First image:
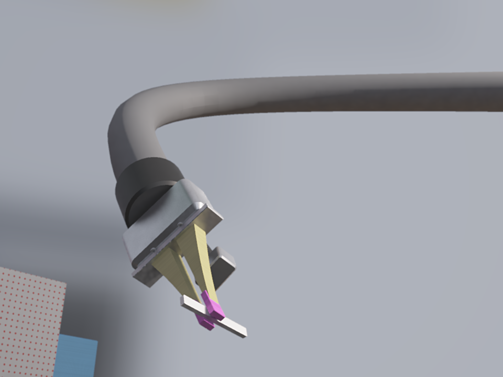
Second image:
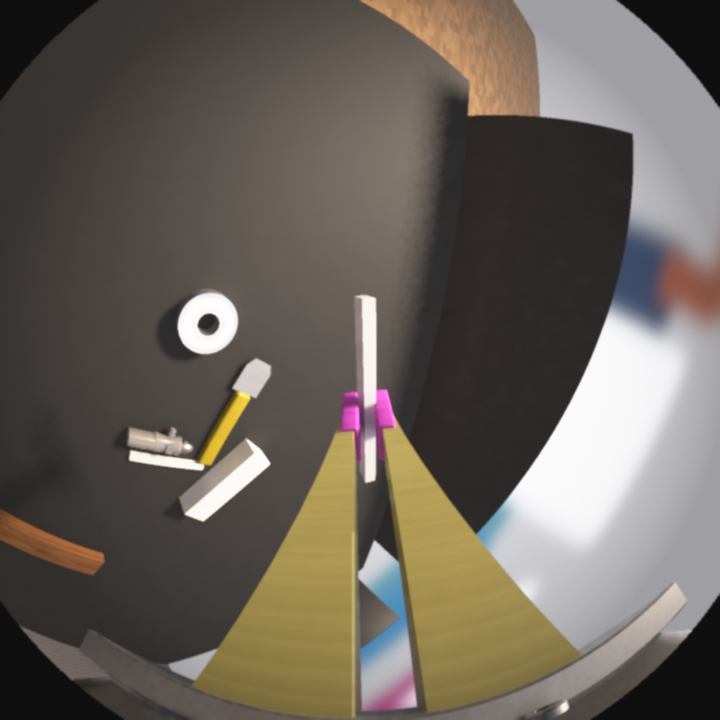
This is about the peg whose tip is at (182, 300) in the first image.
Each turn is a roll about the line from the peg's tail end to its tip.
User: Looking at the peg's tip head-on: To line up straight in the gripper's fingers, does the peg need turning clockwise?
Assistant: No
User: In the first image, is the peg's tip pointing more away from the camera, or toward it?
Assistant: Toward
